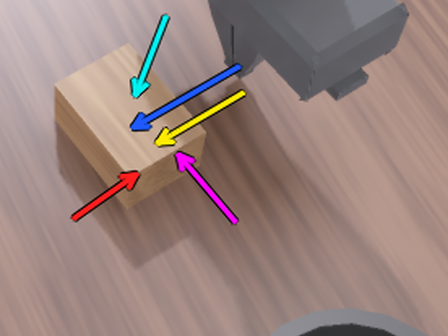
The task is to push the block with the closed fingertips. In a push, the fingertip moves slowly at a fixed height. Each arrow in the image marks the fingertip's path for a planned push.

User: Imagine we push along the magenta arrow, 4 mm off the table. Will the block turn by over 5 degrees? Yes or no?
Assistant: Yes
